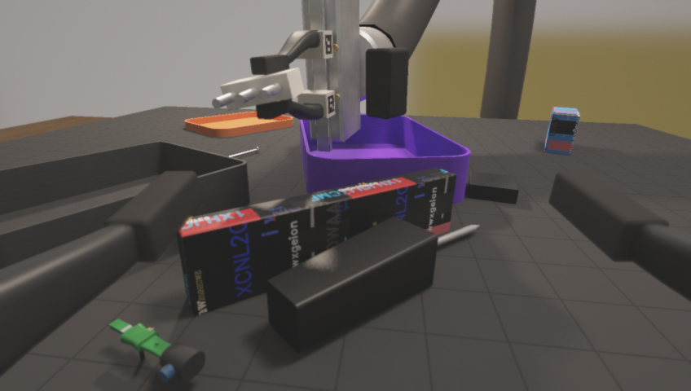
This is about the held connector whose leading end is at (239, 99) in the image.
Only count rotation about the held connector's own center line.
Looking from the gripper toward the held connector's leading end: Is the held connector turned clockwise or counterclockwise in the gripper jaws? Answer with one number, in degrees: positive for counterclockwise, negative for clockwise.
-10
